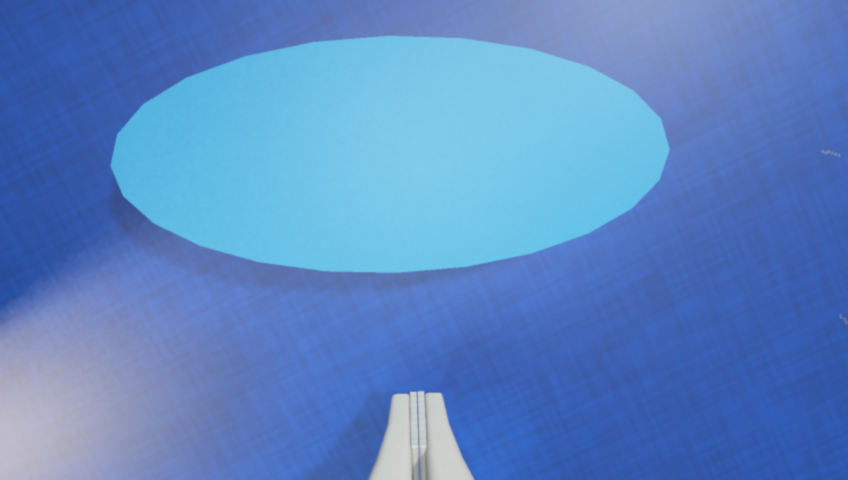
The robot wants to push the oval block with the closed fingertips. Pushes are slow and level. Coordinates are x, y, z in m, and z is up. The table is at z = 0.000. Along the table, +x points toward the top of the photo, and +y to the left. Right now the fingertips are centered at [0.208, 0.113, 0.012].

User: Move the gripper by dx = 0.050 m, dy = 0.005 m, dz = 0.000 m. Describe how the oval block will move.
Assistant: It slides along with almost no turn.
